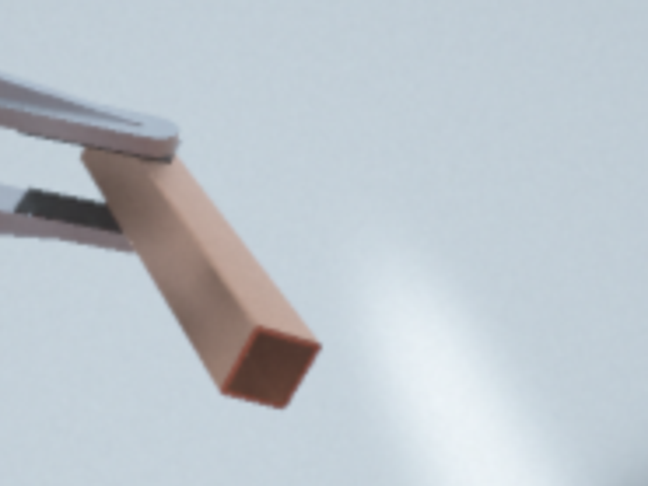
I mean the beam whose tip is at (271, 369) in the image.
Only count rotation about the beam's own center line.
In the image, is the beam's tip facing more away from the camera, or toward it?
toward
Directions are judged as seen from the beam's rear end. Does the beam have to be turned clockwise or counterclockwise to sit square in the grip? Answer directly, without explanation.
clockwise
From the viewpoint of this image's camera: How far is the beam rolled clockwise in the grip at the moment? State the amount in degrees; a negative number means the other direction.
19
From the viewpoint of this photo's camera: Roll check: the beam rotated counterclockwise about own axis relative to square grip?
no
